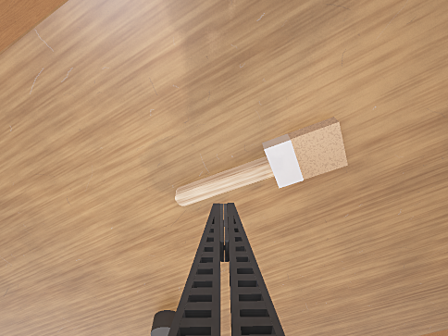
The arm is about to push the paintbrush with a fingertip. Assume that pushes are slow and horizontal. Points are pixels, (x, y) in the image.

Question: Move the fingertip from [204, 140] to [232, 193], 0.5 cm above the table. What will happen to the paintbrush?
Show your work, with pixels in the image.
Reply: In the image, it goes mostly down.
The center of mass is at [272, 165].
The push's line passes left of the center of mass.
Pushing down, left of the center of mass, turns it counterclockwise.
Answer: It slides, and turns counterclockwise by about 25° (seen from above).
